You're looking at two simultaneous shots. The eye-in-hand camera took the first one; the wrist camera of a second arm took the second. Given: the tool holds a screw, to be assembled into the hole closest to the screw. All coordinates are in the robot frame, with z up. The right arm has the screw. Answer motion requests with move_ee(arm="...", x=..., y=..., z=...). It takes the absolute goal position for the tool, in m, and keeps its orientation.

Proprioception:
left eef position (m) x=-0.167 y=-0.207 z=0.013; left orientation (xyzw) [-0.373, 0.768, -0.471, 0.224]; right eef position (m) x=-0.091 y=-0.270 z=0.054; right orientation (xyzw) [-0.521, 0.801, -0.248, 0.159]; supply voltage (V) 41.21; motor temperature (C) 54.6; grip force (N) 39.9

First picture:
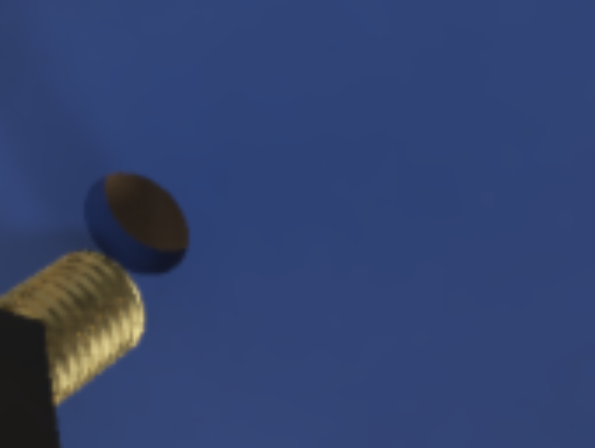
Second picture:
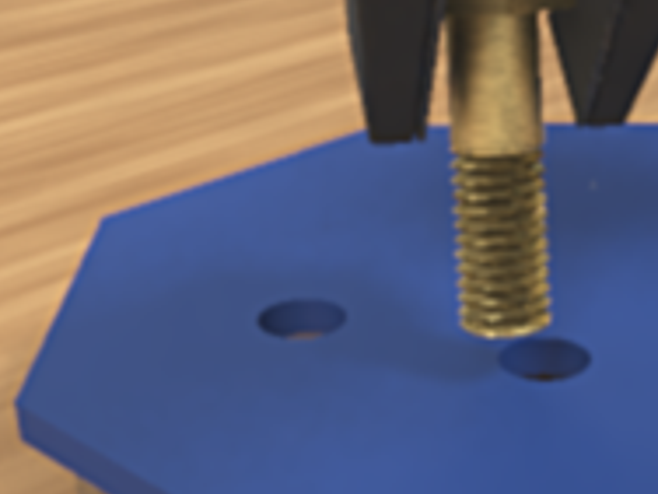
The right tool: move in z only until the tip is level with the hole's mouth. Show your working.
Now at x=-0.091 y=-0.270 z=0.054
Move by x=0.000 y=0.000 z=-0.006
x: -0.091 + 0.000 = -0.091
y: -0.270 + 0.000 = -0.270
z: 0.054 - 0.006 = 0.048
Answer: move_ee(arm="right", x=-0.091, y=-0.270, z=0.048)
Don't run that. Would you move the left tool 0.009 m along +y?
move_ee(arm="left", x=-0.167, y=-0.198, z=0.013)
